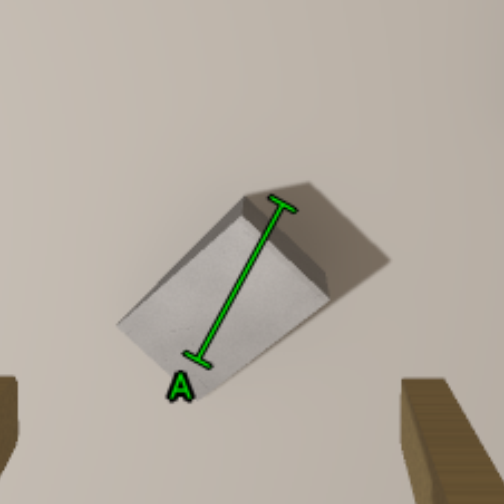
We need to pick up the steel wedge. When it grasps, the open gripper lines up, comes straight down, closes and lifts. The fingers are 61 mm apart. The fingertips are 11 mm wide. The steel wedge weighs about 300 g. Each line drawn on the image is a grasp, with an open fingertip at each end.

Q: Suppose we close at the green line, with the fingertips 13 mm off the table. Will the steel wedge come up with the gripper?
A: No
